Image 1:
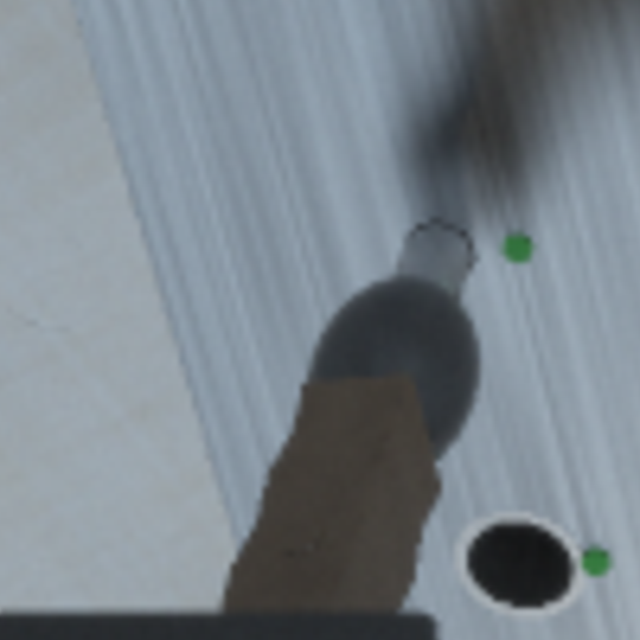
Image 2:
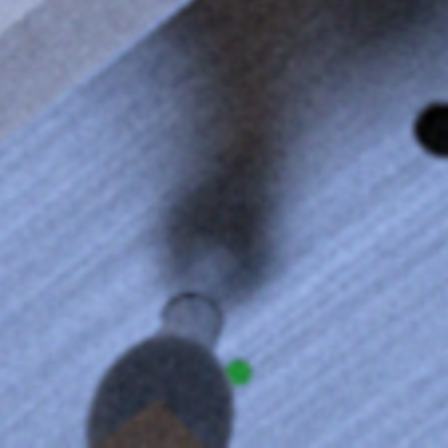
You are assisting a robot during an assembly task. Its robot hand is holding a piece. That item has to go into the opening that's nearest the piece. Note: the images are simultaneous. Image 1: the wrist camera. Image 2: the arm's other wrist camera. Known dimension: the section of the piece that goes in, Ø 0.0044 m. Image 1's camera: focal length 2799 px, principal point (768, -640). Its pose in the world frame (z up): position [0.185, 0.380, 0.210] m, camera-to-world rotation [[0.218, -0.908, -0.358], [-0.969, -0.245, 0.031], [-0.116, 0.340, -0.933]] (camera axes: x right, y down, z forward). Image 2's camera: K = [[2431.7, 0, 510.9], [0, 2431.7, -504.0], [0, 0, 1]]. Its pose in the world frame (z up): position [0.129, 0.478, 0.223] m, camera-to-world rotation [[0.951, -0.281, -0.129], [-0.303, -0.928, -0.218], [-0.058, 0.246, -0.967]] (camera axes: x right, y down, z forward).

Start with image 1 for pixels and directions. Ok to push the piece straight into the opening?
Yes. It's lined up and straight, so push it straight in.
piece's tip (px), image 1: (438, 253)
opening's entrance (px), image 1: (438, 252)
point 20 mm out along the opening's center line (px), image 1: (357, 482)
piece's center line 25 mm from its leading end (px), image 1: (333, 549)
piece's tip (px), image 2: (192, 322)
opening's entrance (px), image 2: (191, 322)
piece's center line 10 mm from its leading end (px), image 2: (165, 407)
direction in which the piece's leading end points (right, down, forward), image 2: [0.06, -0.25, 0.97]
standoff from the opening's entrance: 0.2 mm
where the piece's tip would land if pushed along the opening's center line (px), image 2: (192, 321)
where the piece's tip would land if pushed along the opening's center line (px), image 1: (438, 251)
